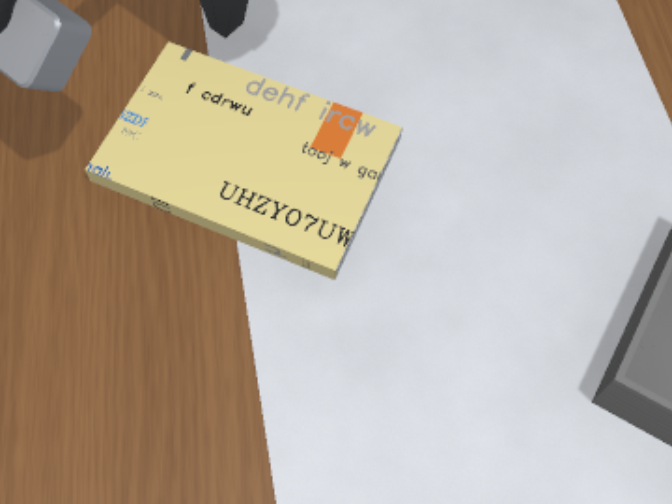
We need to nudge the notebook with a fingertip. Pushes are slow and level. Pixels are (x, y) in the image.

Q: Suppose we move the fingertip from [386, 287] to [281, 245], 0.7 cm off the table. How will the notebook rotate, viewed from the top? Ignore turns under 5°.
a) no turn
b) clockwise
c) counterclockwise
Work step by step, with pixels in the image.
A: In the image, it goes mostly left.
The center of mass is at [246, 153].
The push's line passes below the center of mass.
Pushing left, below the center of mass, turns it clockwise.
Answer: b
